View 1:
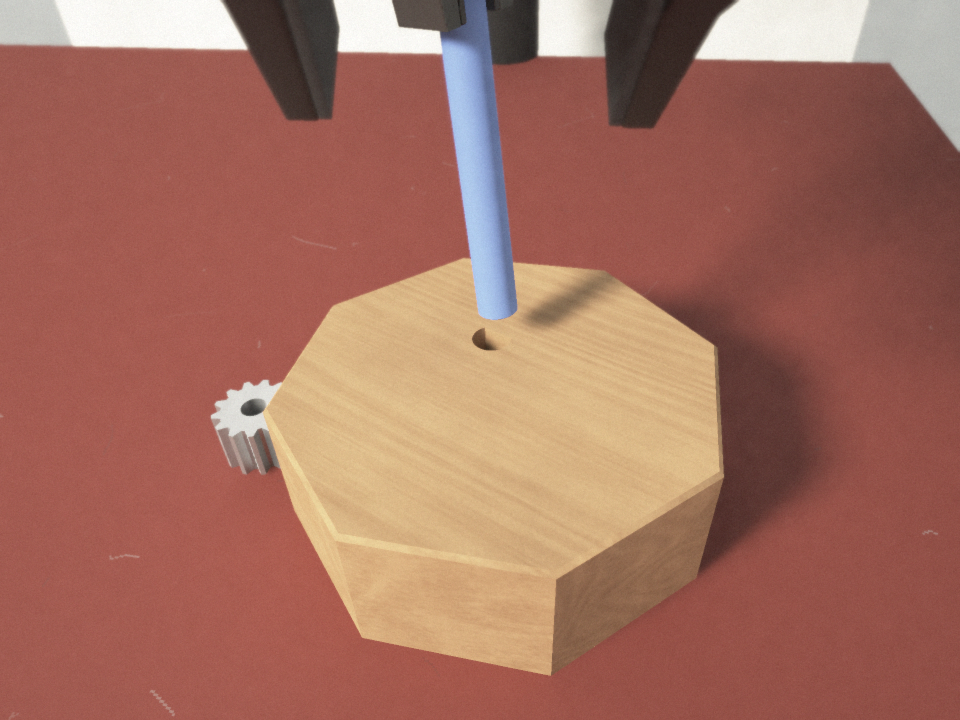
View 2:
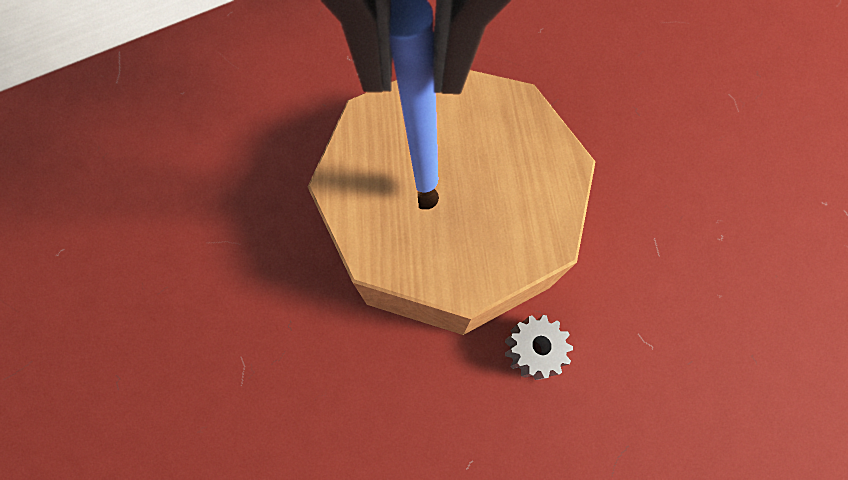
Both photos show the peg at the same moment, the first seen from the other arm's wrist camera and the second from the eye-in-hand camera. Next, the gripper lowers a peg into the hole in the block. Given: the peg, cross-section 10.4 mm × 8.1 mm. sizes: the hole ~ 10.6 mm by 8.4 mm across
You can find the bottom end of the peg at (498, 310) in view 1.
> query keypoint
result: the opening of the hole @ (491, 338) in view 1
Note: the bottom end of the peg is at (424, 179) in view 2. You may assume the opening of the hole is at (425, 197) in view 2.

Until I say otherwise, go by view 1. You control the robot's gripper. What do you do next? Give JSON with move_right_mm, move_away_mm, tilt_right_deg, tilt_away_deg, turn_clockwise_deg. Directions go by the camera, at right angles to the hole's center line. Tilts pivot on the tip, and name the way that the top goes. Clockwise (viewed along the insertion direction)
{"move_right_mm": -2.0, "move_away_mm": 1.4, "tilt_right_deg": 5, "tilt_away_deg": -7, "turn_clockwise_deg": -5}

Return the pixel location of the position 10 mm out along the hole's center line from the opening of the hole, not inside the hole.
(490, 308)

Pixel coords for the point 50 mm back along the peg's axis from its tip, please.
(474, 115)

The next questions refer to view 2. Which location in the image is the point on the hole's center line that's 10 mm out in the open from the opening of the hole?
(425, 185)

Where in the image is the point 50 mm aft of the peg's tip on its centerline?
(416, 110)

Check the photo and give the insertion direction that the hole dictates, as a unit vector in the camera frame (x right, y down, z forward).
[0.02, 0.38, 0.93]

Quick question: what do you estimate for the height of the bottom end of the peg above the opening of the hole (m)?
0.0103 m

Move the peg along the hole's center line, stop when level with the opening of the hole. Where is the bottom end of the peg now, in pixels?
(424, 192)

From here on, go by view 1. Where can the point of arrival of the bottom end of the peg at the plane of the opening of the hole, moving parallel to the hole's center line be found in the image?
(498, 341)
